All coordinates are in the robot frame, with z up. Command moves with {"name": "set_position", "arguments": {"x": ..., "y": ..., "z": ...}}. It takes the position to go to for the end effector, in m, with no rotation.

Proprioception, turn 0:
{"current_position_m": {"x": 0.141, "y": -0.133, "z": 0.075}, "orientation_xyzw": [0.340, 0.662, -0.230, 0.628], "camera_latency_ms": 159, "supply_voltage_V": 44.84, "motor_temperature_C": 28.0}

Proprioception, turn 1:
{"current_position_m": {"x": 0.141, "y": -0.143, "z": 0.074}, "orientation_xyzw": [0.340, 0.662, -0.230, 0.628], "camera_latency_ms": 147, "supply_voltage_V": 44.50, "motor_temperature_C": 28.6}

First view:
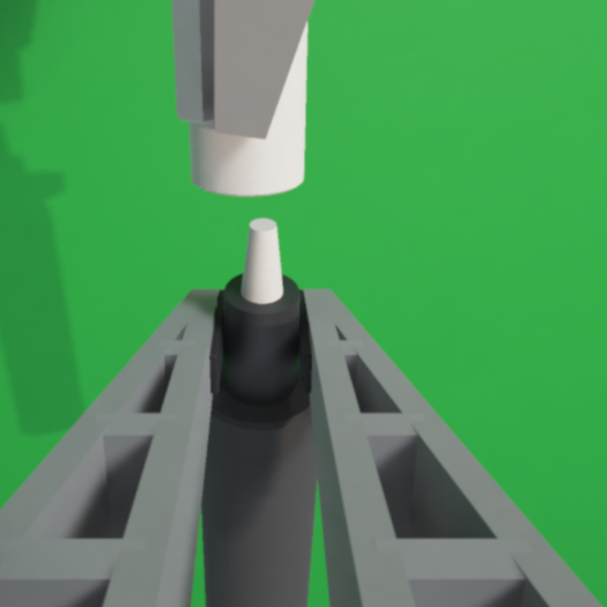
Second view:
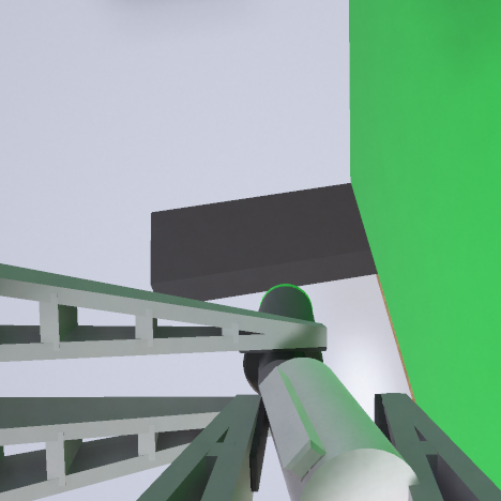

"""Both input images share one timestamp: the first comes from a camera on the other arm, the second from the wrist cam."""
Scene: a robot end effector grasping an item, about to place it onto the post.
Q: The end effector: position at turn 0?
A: {"x": 0.141, "y": -0.133, "z": 0.075}
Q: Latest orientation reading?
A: [0.340, 0.662, -0.230, 0.628]
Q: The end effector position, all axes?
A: {"x": 0.141, "y": -0.143, "z": 0.074}
